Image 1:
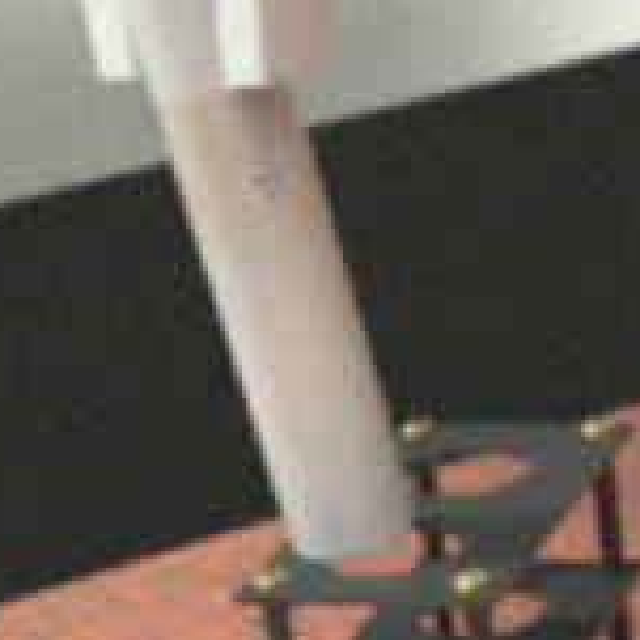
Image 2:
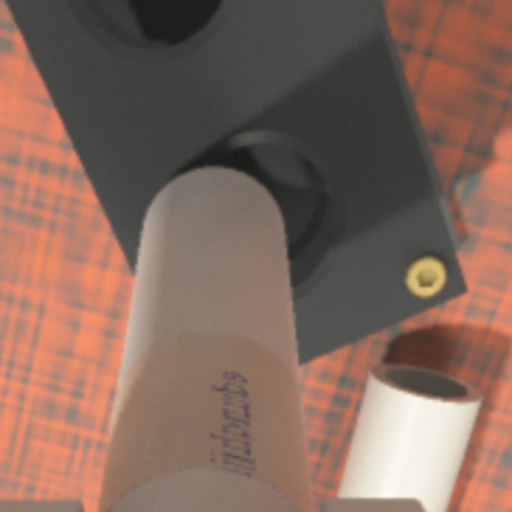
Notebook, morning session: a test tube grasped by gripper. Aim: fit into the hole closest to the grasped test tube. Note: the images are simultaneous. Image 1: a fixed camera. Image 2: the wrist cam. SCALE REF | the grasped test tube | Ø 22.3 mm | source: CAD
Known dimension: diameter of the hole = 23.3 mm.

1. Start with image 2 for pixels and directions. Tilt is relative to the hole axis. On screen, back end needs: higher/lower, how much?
Higher, 10°
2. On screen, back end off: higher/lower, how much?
Lower, 10°
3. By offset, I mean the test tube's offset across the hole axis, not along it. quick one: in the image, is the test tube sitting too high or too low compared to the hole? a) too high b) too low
b
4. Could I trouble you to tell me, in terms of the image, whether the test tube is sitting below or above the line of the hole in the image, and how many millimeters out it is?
Below, 1.9 mm
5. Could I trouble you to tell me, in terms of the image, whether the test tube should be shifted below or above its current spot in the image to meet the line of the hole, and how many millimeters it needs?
Above, 1.9 mm
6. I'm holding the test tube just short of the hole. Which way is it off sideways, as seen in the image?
Left.
